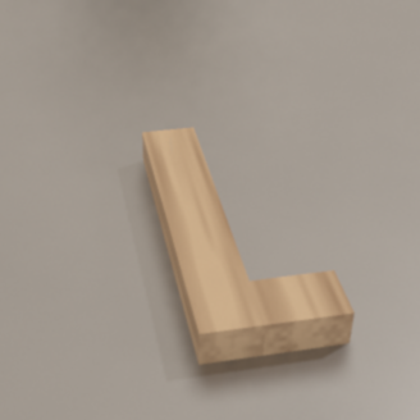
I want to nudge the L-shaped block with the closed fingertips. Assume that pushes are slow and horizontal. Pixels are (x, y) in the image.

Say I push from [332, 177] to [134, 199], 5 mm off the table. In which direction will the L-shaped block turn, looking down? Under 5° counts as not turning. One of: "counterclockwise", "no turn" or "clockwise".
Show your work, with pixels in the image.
In the image, it goes mostly left.
The center of mass is at [215, 246].
The push's line passes above the center of mass.
Pushing left, above the center of mass, turns it counterclockwise.
Answer: counterclockwise
